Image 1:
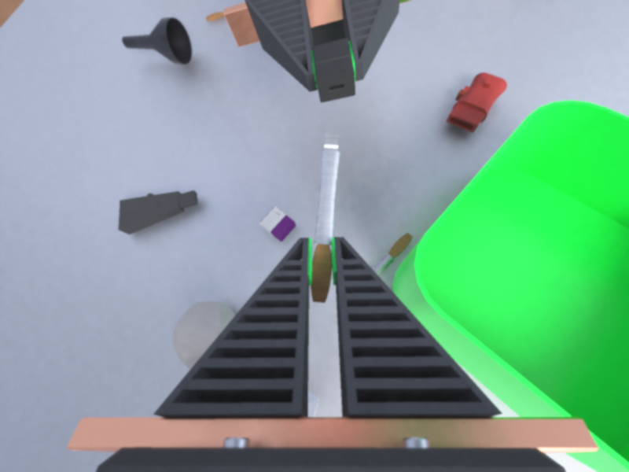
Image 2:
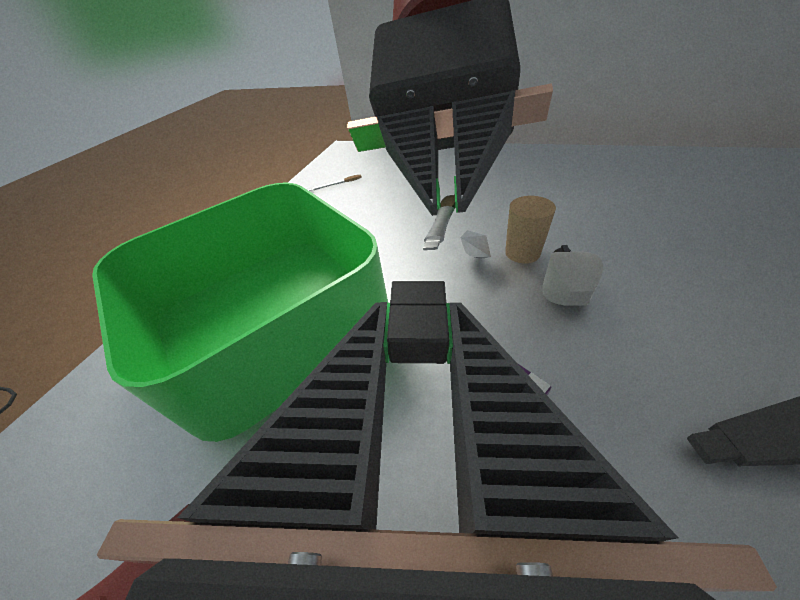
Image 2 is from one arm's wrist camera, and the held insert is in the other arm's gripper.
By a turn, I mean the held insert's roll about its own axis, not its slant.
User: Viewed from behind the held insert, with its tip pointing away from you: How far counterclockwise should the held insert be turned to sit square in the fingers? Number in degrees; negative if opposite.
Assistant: 0
